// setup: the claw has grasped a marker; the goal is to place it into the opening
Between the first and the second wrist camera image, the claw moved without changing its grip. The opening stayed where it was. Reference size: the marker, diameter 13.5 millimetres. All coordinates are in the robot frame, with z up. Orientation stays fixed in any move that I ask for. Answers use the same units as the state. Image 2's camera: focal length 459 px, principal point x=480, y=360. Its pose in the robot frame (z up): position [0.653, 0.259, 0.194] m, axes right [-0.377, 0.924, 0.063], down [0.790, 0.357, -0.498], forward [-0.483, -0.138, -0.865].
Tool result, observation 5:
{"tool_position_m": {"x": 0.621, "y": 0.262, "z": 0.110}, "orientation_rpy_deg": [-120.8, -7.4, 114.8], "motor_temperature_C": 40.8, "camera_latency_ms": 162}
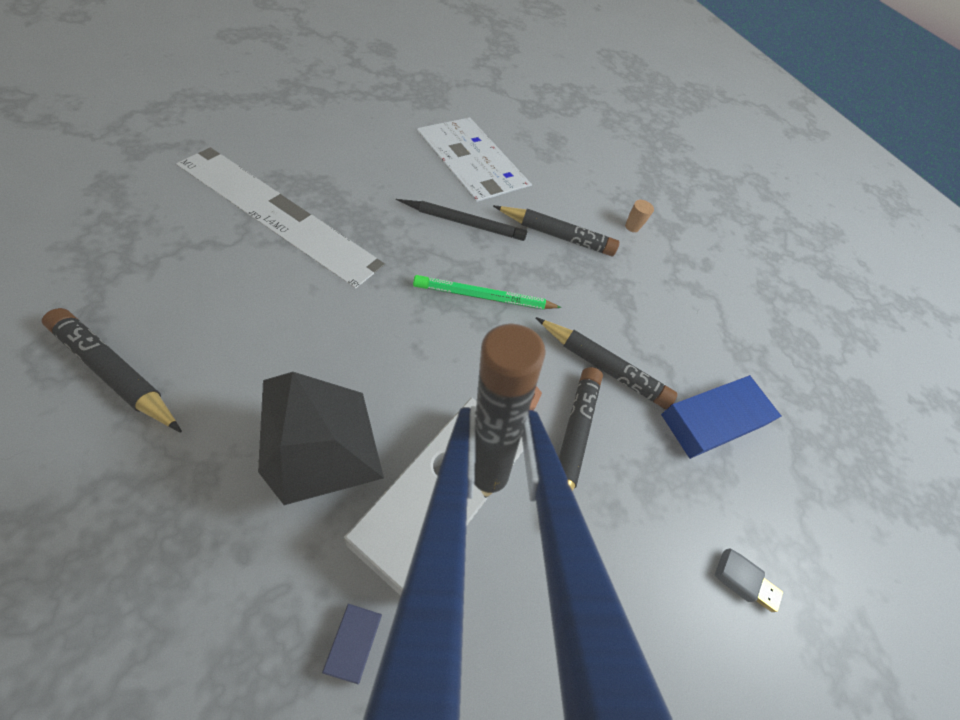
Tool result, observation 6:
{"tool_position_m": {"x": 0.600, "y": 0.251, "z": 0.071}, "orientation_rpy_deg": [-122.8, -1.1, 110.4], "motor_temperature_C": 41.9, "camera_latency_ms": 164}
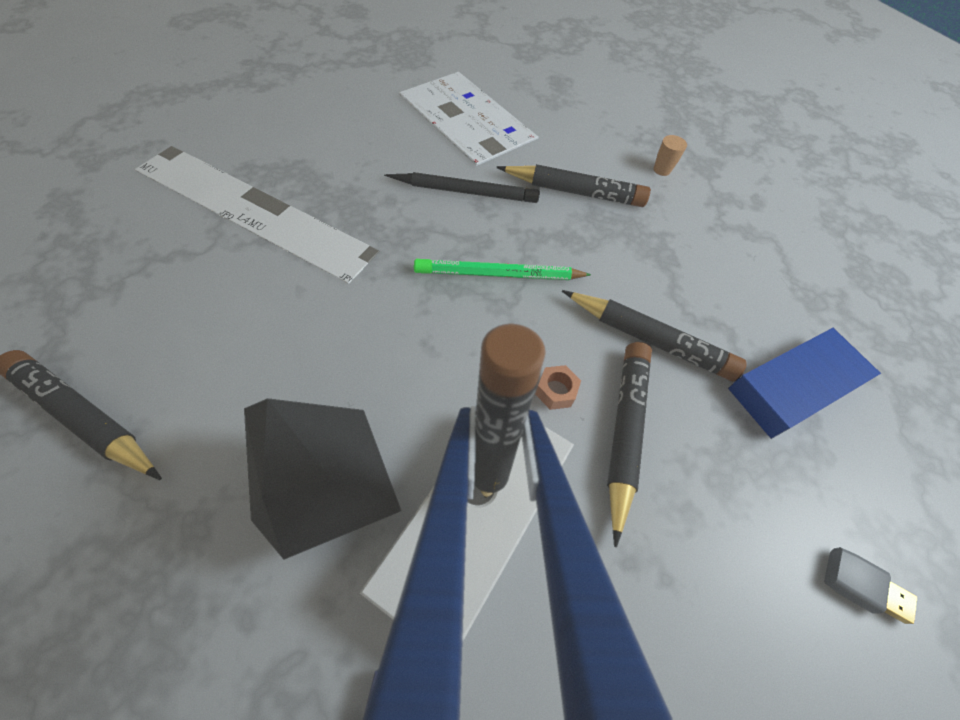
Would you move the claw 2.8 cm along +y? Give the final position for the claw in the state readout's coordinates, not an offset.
{"x": 0.600, "y": 0.279, "z": 0.071}
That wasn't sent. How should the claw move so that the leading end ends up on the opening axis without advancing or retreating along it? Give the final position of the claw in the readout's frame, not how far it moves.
{"x": 0.597, "y": 0.246, "z": 0.071}
